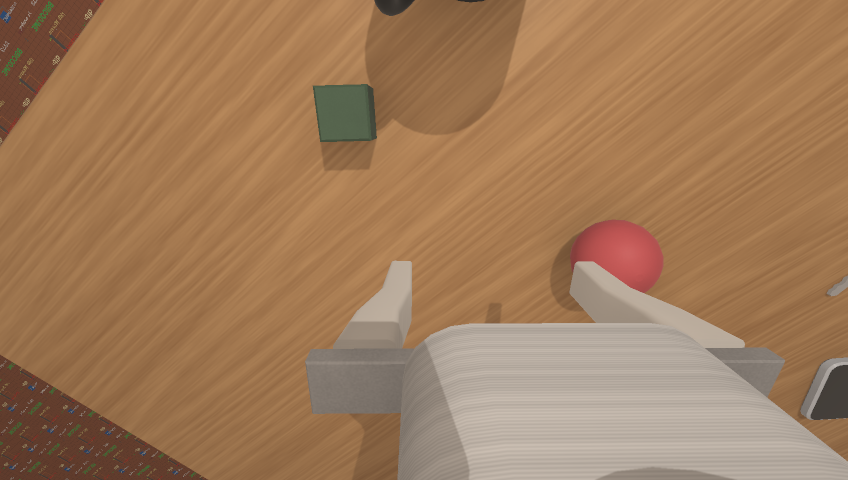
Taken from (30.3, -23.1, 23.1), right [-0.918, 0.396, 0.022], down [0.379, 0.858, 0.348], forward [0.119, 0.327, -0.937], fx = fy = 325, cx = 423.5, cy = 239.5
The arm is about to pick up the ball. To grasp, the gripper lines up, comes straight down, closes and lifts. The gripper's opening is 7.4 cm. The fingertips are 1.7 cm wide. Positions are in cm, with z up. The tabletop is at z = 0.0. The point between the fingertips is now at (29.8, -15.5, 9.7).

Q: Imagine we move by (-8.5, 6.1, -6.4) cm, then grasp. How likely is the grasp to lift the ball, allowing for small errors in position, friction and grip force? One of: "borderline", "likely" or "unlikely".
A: likely
